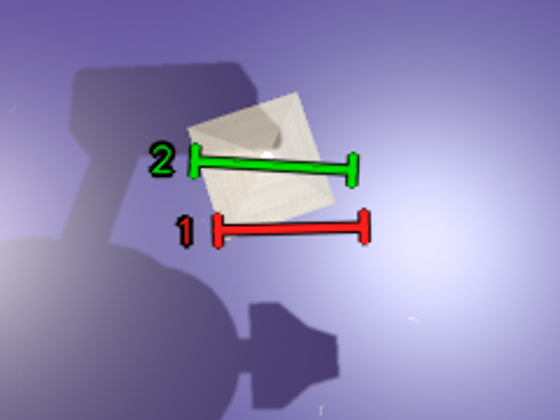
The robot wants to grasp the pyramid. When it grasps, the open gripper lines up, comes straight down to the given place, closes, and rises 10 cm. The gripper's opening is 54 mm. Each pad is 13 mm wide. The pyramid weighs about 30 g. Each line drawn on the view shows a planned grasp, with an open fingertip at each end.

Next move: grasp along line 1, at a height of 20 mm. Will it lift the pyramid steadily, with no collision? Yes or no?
No
